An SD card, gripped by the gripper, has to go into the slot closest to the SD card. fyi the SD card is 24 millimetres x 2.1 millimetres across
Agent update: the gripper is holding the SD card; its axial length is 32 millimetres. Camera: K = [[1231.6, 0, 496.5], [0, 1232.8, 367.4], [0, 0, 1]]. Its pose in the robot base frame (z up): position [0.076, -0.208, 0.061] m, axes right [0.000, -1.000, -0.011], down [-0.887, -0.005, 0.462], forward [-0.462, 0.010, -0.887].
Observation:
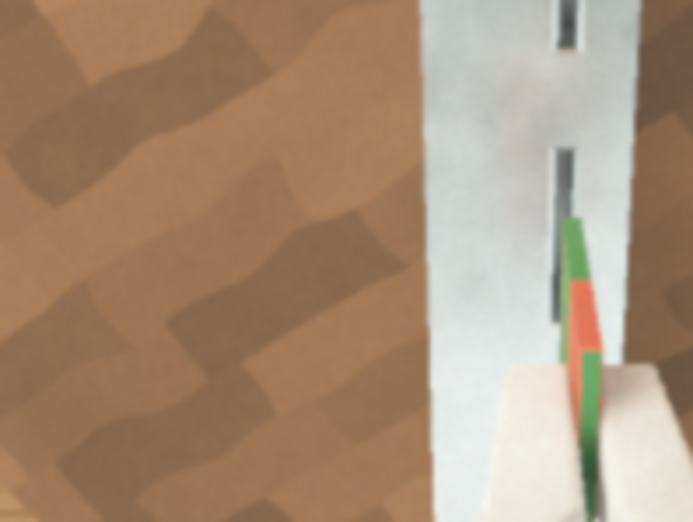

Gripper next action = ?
It's lined up and straight, so guide it straight in.
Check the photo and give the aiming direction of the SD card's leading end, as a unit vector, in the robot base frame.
[0.00, 0.01, -1.00]
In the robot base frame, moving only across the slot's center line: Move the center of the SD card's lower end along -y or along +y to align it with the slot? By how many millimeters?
0.1 mm -y
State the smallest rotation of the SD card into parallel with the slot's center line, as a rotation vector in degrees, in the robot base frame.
[-1, 0, 0]
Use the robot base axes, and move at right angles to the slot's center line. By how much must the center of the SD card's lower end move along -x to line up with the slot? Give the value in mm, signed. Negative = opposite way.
-0.1
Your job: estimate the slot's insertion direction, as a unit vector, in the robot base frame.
[0.00, 0.00, -1.00]
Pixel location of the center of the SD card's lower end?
x=568, y=316
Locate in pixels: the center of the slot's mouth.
x=562, y=242
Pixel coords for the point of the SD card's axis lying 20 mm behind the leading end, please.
x=579, y=401
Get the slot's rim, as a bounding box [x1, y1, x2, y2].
[551, 151, 574, 326]
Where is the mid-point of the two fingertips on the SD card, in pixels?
x=579, y=411
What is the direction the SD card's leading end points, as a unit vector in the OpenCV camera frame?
[0.00, -0.46, 0.89]
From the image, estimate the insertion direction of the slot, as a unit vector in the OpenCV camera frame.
[0.01, -0.46, 0.89]
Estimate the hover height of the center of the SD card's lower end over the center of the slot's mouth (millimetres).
22.3
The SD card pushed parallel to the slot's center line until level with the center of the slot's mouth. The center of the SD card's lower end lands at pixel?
x=561, y=243
